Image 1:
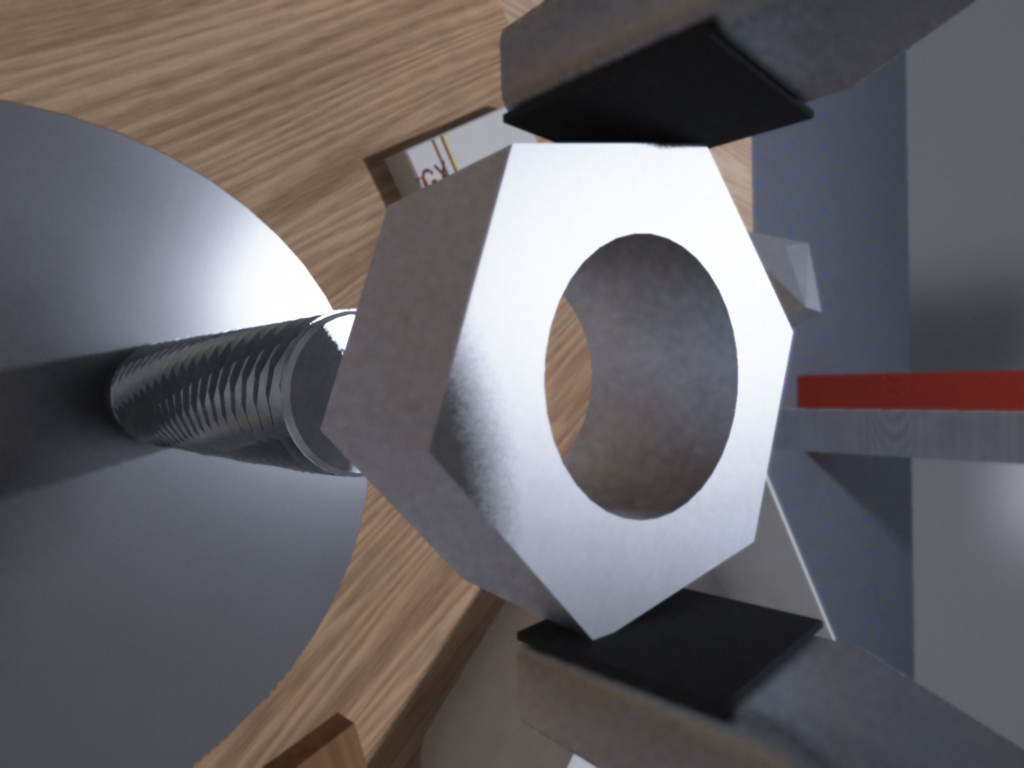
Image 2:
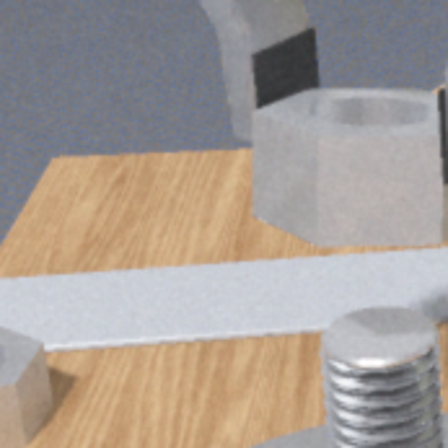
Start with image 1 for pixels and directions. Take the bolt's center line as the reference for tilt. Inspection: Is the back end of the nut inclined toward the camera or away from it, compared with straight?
The back end is inclined 9.3° toward the camera.
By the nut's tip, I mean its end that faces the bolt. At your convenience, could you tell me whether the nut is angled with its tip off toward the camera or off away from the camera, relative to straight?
Away
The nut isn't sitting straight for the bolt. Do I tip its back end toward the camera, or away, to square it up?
Away
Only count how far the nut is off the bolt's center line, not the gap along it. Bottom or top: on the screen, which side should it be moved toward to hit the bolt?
bottom
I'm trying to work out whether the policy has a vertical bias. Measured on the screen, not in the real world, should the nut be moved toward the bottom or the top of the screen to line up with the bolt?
Bottom
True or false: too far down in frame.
False
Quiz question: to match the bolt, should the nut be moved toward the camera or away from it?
Toward it
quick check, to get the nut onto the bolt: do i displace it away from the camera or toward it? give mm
toward the camera, 1.9 mm
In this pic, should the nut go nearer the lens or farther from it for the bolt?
Nearer
